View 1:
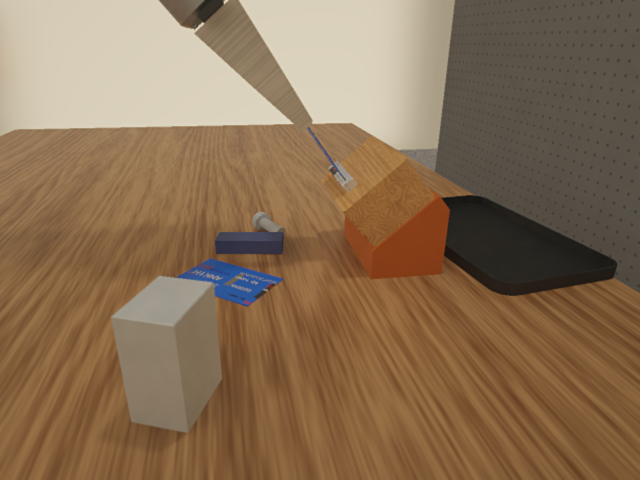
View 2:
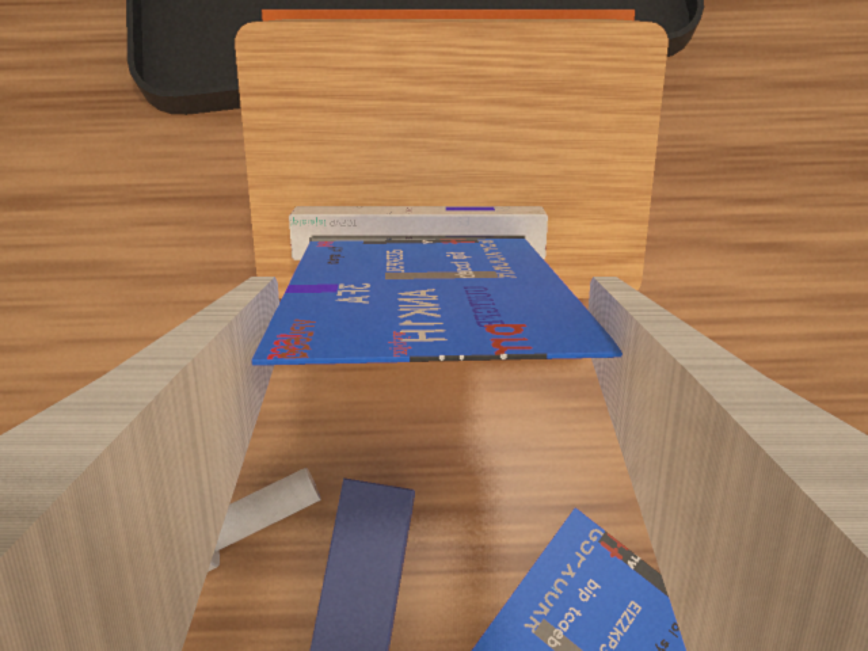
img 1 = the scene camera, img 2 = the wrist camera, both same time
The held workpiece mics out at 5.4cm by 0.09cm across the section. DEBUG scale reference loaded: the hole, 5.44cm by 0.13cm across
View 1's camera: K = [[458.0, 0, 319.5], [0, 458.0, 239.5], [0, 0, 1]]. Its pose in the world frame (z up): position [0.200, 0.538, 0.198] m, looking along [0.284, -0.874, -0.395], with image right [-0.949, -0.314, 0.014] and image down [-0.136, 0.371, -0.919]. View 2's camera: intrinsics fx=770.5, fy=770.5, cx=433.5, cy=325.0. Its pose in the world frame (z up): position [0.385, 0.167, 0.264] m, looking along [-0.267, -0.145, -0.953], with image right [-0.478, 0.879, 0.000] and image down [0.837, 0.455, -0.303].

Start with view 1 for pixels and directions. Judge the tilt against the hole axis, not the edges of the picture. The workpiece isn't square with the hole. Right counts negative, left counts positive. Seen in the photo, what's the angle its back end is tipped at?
-5.1°
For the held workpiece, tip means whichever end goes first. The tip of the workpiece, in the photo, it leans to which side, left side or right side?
left
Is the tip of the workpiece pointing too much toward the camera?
No
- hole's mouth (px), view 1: [339, 172]
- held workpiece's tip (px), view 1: [337, 170]
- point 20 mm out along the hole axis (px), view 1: [326, 157]
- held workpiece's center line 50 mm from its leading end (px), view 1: [308, 128]
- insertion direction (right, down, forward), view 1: [0.63, 0.66, 0.41]
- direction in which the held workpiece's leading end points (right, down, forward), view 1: [0.54, 0.69, 0.47]
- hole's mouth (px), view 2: [418, 237]
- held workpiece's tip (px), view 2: [418, 241]
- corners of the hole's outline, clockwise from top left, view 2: [315, 235], [521, 235], [521, 240], [315, 240]
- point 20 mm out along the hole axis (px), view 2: [416, 262]
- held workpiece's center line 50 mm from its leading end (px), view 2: [428, 293]
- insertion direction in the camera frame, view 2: [0.00, -0.39, 0.92]
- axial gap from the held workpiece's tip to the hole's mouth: 2.9 mm
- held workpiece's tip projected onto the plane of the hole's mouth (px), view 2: [418, 238]
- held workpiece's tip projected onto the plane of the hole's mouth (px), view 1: [339, 172]
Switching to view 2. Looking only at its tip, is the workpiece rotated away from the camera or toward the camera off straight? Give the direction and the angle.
Away from the camera, 5.3°
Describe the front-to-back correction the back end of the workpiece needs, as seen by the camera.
Leaning away from the camera
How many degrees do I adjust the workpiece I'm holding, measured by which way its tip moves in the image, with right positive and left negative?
2.9°
